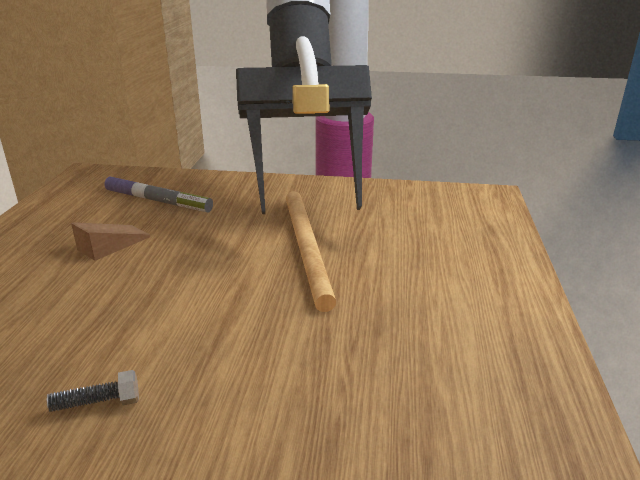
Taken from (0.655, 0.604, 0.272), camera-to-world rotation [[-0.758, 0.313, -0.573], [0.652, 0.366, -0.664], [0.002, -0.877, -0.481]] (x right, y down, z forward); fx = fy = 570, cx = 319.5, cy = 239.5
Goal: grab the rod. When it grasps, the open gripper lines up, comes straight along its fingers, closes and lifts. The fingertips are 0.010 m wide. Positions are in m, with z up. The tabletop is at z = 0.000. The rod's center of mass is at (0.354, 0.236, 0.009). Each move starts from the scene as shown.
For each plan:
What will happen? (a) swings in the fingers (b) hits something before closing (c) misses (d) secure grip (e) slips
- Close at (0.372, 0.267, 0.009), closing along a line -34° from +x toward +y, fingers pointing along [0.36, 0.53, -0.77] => d
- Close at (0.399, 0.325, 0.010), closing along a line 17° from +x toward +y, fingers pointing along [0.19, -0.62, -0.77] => e
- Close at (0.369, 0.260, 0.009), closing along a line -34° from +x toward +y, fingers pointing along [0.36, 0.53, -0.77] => d
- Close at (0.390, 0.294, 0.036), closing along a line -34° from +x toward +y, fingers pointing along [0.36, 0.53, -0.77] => c
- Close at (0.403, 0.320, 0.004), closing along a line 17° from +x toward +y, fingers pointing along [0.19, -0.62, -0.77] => e
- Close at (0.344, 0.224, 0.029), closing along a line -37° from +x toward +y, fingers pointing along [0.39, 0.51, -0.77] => c
